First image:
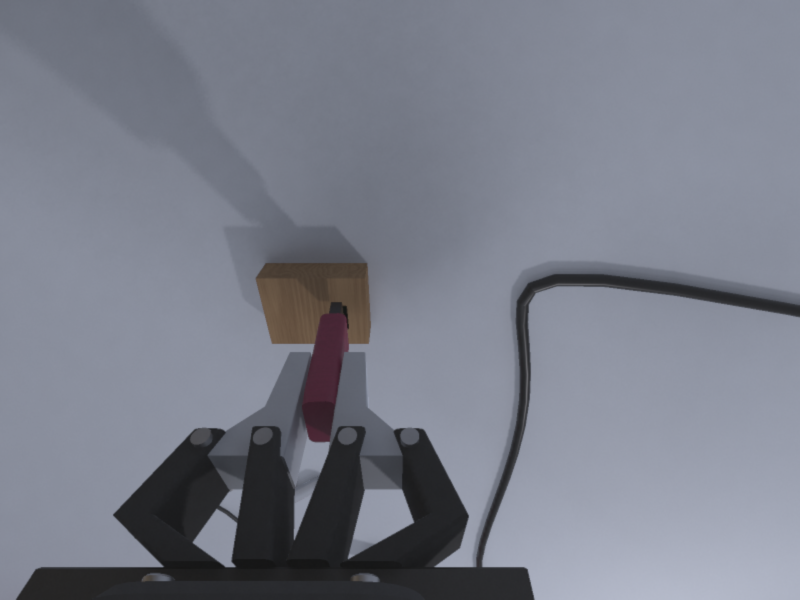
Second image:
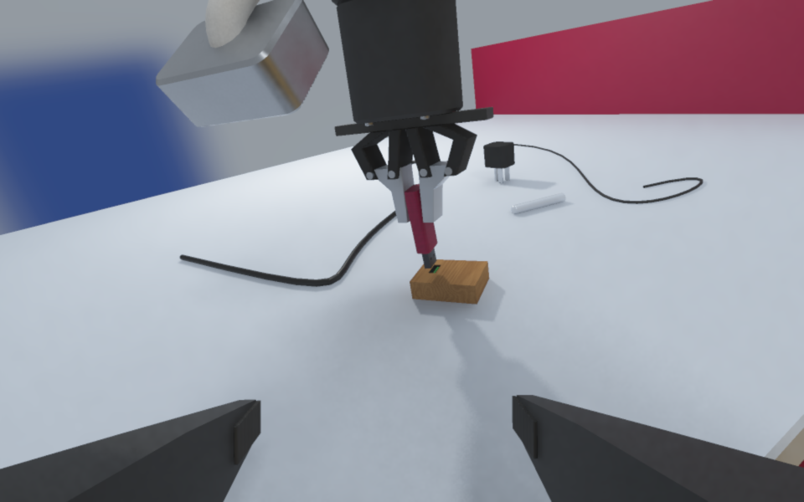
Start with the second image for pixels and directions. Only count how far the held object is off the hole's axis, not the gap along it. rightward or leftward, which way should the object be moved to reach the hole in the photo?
rightward

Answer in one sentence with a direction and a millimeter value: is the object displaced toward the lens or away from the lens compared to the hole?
It is displaced 6.1 mm toward the lens.

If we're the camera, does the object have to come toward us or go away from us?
away from us

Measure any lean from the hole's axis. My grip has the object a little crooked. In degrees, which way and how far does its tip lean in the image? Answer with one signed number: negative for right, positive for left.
-3°
